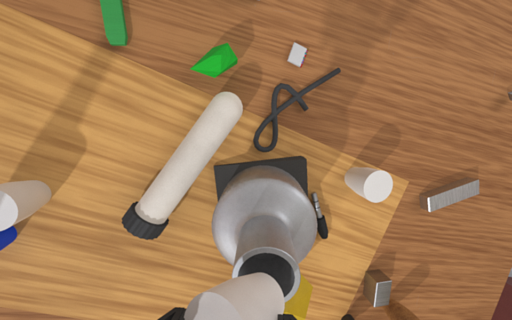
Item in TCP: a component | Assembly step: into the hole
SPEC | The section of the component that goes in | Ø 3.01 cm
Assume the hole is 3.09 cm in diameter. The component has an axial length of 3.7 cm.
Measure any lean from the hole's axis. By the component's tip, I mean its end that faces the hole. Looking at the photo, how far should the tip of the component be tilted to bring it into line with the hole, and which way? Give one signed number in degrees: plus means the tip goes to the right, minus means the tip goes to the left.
-29°

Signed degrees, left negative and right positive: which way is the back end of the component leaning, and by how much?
-29°

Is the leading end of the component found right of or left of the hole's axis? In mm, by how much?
1.9 mm left

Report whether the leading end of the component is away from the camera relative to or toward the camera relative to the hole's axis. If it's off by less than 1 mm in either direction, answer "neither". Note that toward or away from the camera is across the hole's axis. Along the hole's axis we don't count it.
Away

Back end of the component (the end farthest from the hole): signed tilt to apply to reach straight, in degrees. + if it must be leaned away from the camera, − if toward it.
21°

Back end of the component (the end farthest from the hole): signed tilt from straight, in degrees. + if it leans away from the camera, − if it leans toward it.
-21°
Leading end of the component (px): (263, 297)
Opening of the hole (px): (266, 278)
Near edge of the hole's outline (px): (265, 252)
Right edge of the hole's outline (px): (294, 278)
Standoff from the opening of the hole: 8.1 mm
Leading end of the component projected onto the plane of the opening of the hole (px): (262, 285)
